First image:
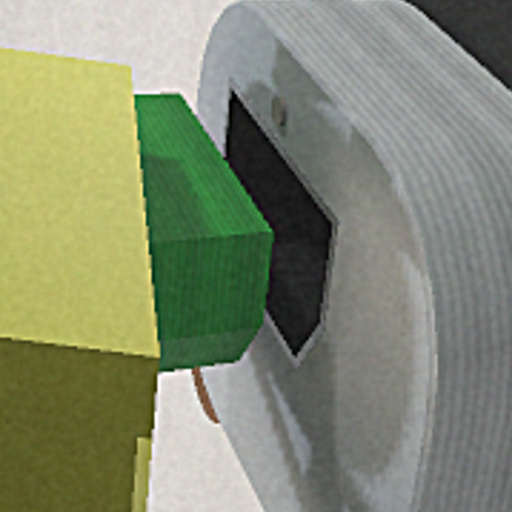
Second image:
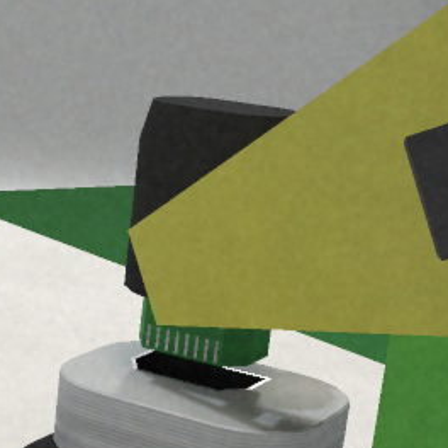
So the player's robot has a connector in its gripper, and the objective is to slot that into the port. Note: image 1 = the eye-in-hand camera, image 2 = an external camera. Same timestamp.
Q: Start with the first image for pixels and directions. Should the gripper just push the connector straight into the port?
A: Yes. It's lined up and straight, so slide it straight in.
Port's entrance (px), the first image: (269, 226)
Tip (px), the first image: (217, 231)
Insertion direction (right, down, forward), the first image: [0.89, -0.05, 0.46]
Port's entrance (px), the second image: (193, 371)
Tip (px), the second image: (196, 350)
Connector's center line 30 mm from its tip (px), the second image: (219, 162)
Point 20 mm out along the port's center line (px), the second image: (208, 249)
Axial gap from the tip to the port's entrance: 3.6 mm
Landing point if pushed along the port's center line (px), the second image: (193, 371)
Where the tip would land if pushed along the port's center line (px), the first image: (269, 226)
